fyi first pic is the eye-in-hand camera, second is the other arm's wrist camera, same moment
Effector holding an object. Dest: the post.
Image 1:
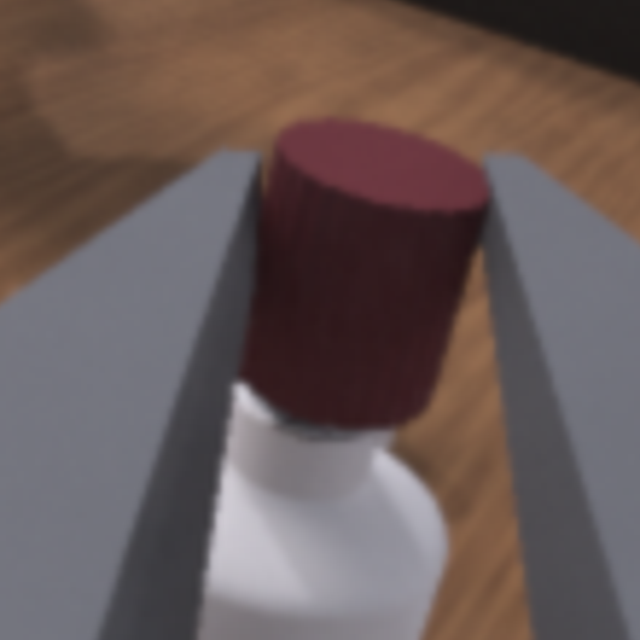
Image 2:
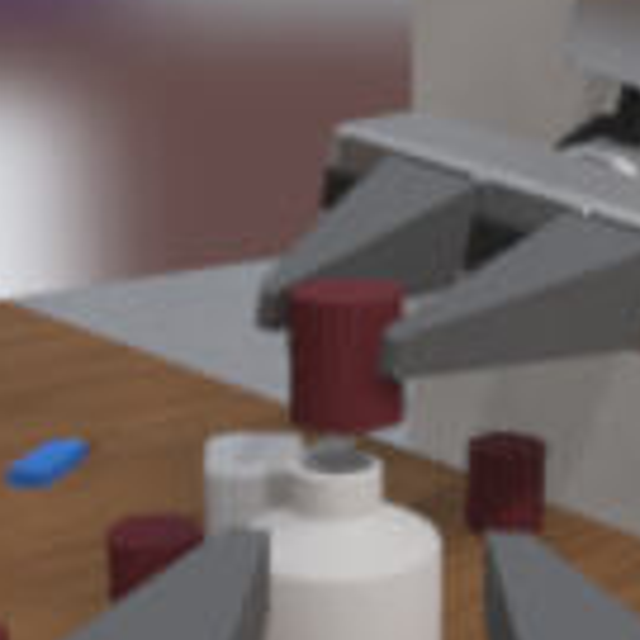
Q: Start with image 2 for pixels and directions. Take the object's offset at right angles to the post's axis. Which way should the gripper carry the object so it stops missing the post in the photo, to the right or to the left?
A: It should carry it to the left.
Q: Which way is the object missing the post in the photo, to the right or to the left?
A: It's missing it to the right.
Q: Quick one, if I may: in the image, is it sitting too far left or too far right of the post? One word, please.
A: right
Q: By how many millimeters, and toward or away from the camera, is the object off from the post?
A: 7.9 mm away from the camera.
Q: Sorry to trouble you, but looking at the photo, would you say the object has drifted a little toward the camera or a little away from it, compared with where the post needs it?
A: away
